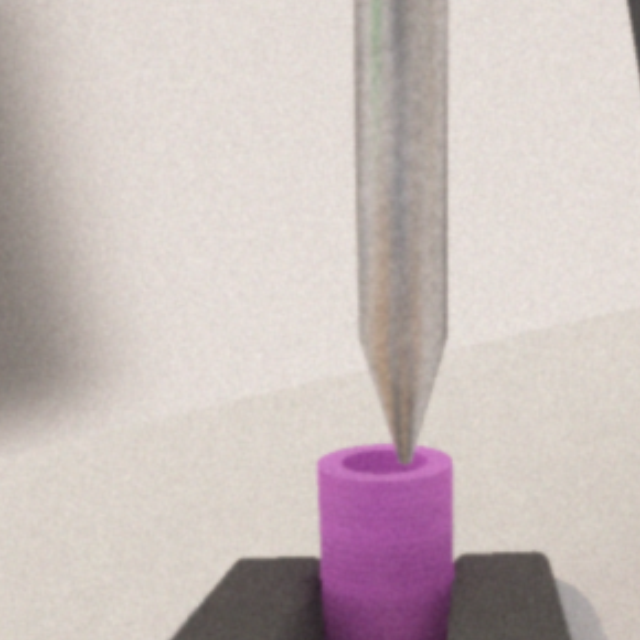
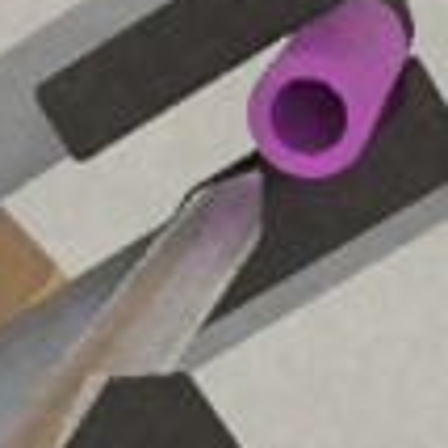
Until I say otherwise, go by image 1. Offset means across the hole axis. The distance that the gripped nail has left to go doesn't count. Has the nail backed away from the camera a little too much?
No

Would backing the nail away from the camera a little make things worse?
No

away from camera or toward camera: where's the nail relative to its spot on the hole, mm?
toward camera, 6 mm

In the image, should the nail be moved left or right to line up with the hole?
Left

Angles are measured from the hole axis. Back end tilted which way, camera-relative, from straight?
Toward the camera.
